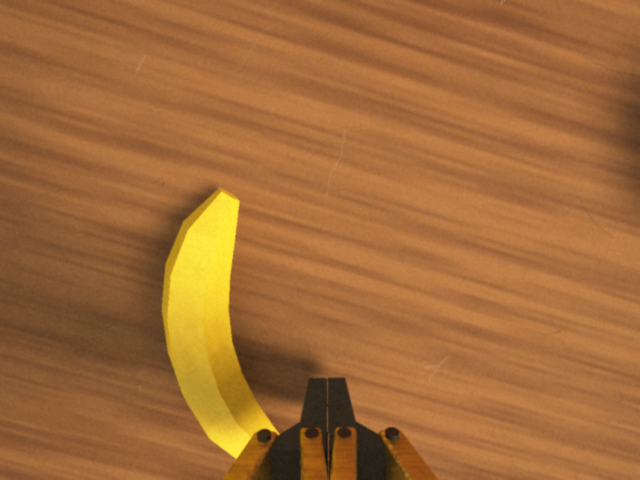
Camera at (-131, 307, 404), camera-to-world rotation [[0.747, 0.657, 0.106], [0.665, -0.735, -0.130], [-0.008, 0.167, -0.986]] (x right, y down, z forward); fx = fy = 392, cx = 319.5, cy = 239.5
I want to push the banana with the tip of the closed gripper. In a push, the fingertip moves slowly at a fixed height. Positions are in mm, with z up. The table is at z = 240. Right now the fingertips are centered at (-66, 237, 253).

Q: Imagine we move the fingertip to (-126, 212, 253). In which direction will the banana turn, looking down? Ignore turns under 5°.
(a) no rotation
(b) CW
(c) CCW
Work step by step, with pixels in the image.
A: The push goes from (327, 402) to (180, 355).
In the image, it goes mostly left.
The center of mass is at (213, 344).
The push's line passes below the center of mass.
Pushing left, below the center of mass, turns it clockwise.
Answer: b
